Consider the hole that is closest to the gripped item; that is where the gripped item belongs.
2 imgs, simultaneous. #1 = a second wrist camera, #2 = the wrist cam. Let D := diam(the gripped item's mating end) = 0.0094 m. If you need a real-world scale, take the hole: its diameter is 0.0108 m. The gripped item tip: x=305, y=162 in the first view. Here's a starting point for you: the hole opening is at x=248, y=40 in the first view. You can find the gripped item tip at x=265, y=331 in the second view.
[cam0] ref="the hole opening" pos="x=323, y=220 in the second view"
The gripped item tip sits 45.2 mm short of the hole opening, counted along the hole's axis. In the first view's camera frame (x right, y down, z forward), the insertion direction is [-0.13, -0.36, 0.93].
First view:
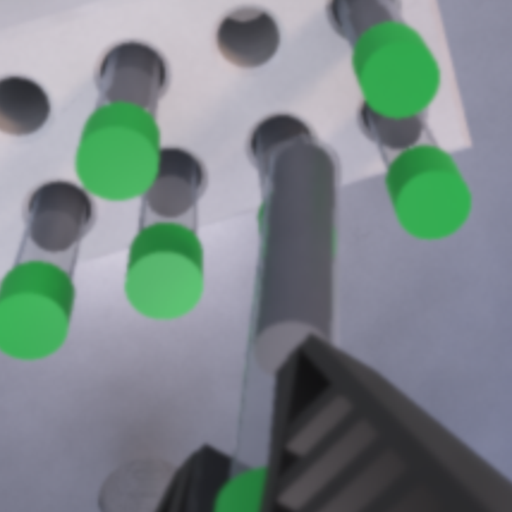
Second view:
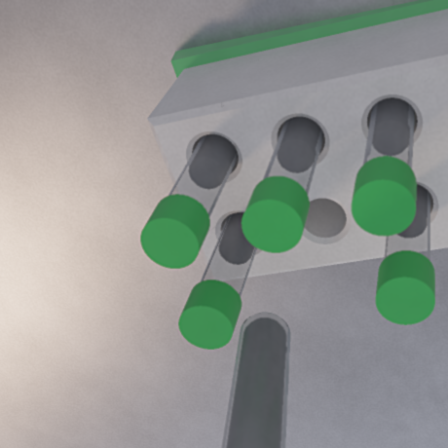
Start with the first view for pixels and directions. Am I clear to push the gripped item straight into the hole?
Not yet. Swing the gripped item's rear end 8° to the right and 7° toward the viewer, pivoting on its leading end. Move the gripped item 5.2 mm to the left and 3.2 mm toward the viewer. Then slide it straight in.
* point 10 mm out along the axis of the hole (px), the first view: x=251, y=59
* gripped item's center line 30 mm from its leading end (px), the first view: x=294, y=312
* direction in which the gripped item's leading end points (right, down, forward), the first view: [0.00, -0.48, 0.88]
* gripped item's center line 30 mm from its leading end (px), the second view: x=254, y=436
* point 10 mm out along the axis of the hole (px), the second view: x=318, y=243
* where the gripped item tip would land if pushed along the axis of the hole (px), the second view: x=299, y=210
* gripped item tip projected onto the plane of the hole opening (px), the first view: x=281, y=52
